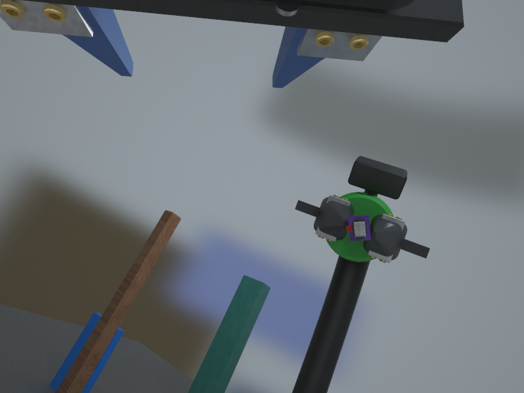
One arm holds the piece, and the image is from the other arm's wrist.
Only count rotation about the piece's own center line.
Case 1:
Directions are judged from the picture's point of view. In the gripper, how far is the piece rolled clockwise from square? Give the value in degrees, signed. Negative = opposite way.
-24
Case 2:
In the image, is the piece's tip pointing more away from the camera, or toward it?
Toward
